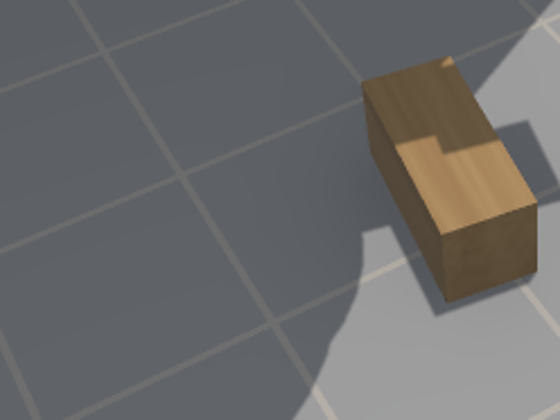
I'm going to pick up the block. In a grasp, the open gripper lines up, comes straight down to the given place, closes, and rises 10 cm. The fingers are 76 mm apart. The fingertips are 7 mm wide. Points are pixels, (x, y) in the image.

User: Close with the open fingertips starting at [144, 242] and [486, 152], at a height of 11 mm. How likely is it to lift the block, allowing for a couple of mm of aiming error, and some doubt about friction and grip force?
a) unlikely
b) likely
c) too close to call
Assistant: c
